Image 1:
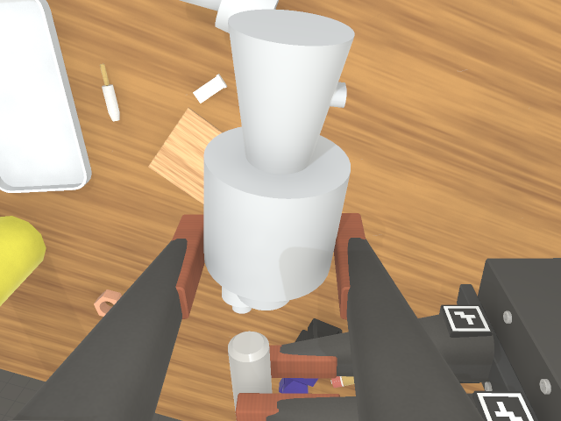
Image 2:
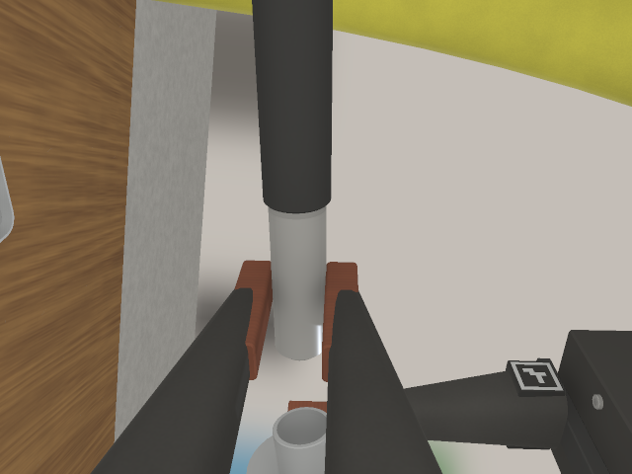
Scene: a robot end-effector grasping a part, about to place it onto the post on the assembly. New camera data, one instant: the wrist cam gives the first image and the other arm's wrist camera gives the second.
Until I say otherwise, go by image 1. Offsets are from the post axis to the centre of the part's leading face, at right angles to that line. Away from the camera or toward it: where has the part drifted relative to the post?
Toward it
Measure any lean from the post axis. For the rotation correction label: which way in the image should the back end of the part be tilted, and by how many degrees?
Left, 7°
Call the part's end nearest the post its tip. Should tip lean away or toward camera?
toward
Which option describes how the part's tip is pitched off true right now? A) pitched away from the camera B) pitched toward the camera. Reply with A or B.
A
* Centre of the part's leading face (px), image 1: (264, 289)
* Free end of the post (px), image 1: (248, 342)
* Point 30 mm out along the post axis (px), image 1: (242, 279)
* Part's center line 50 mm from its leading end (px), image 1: (277, 166)
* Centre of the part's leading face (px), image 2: (302, 426)
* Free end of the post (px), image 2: (300, 348)
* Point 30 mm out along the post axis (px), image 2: (302, 417)
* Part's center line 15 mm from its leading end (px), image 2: (307, 462)
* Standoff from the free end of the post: 26.2 mm
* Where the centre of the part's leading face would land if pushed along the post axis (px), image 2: (301, 364)
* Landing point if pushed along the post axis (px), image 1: (267, 343)
